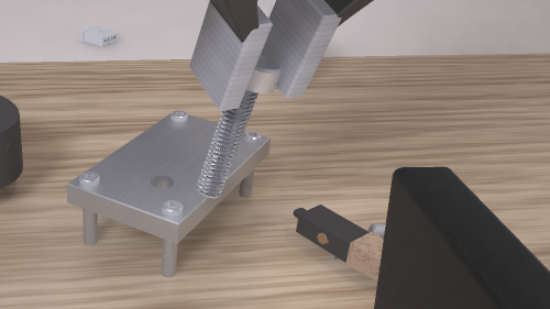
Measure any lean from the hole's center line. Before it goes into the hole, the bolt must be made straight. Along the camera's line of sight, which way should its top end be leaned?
Toward the camera
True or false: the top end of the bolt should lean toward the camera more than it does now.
True
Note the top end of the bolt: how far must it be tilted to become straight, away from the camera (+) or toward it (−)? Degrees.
-4°
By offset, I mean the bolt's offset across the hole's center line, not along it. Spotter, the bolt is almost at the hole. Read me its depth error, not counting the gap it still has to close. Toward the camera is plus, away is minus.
+25 mm
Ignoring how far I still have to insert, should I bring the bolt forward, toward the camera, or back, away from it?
I should bring it back.
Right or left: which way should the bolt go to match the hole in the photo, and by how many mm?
Left, 15 mm
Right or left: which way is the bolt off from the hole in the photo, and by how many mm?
Right, 15 mm
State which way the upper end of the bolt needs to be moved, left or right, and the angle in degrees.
Left, 13 degrees
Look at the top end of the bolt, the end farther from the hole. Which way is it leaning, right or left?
Right
